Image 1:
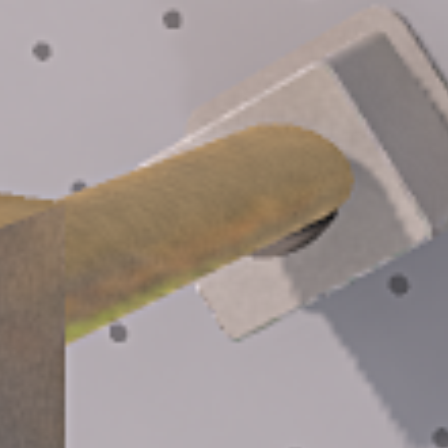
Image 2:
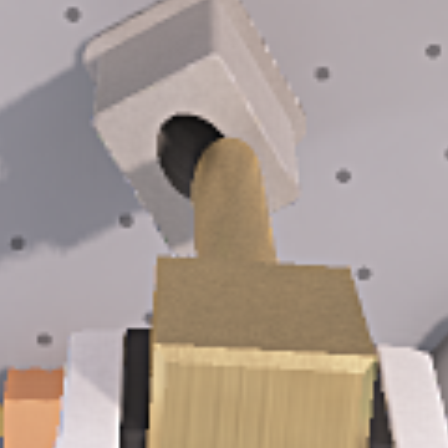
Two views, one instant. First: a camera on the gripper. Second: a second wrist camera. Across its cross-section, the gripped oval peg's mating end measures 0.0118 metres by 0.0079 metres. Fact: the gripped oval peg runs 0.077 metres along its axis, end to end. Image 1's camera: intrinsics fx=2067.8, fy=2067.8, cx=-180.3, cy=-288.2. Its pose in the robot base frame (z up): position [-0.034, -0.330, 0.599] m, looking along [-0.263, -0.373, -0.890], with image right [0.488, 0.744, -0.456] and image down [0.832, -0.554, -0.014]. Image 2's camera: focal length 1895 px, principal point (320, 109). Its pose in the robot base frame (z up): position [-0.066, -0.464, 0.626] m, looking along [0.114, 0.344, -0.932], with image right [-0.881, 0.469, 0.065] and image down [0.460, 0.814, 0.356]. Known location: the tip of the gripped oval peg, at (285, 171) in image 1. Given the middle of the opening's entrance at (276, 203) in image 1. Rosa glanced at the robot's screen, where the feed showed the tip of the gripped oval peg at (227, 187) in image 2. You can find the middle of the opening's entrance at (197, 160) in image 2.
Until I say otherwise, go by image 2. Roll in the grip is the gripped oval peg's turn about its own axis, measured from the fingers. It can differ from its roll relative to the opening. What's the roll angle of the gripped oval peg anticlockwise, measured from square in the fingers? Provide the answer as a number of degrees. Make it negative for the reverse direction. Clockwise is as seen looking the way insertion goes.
0

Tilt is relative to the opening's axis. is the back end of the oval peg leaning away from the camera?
no

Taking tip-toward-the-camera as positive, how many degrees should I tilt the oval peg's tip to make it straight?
8 degrees
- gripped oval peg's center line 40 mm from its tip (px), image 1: (55, 271)

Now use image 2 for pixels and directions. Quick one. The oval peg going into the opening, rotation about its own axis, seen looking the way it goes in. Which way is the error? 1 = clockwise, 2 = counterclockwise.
1

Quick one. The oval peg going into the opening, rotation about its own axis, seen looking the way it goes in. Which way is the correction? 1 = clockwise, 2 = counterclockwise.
2

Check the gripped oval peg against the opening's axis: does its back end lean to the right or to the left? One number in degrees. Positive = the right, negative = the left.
1
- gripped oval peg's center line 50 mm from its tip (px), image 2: (244, 337)
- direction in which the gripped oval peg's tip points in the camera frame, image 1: [0.57, 0.01, 0.82]
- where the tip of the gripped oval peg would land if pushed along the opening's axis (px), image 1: (295, 163)
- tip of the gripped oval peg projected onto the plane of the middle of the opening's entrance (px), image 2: (226, 175)

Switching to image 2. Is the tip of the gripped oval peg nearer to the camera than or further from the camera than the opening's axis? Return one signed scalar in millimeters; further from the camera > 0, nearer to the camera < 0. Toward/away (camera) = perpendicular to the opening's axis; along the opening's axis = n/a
2

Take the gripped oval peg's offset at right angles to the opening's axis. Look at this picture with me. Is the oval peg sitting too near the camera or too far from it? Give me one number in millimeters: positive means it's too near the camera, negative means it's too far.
-2 mm
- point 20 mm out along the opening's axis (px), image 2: (198, 232)
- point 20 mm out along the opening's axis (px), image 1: (208, 254)

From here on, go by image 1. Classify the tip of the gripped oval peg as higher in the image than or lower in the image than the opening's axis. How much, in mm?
higher, 4 mm

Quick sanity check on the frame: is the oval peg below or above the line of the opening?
Above
